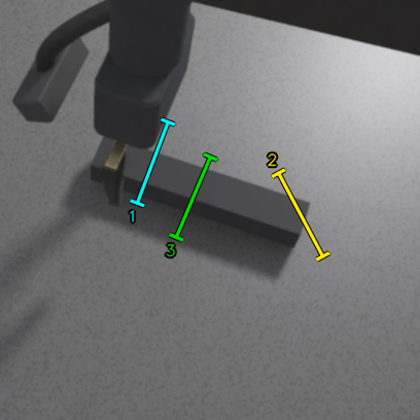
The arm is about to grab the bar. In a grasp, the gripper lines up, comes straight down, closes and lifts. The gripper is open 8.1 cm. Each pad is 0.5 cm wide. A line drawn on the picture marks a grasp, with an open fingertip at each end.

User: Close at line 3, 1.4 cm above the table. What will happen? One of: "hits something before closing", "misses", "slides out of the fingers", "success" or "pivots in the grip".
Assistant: success
